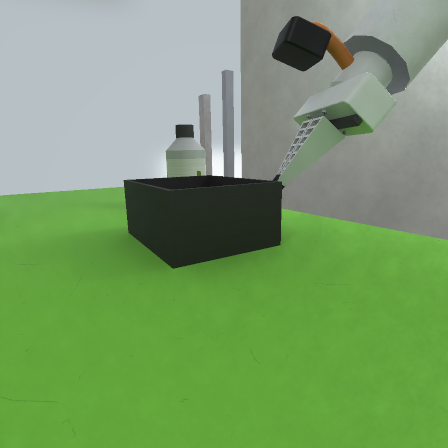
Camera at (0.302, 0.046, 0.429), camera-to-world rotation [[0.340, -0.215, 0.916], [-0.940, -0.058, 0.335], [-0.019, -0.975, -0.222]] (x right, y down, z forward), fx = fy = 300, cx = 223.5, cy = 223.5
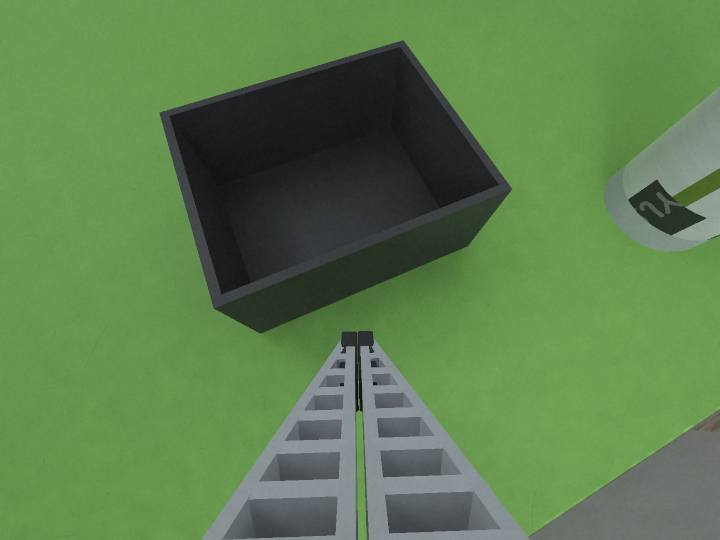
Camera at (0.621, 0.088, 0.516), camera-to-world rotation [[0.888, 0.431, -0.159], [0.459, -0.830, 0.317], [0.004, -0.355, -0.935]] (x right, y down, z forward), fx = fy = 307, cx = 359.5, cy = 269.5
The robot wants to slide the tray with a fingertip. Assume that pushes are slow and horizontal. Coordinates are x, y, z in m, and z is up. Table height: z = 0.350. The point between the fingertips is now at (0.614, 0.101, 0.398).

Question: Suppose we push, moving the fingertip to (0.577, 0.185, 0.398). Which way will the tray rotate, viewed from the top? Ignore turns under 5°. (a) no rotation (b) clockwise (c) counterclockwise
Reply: c

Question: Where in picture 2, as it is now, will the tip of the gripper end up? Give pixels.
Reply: (370, 150)

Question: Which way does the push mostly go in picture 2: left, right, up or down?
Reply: up

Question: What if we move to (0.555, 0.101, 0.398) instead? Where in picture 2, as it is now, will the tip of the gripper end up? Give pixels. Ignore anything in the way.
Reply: (229, 276)

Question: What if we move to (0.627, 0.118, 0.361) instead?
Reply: (396, 335)

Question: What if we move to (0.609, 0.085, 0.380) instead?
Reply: (330, 379)

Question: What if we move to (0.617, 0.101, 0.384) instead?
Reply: (363, 351)

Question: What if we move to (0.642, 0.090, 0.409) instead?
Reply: (420, 411)

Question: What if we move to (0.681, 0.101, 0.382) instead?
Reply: (509, 429)
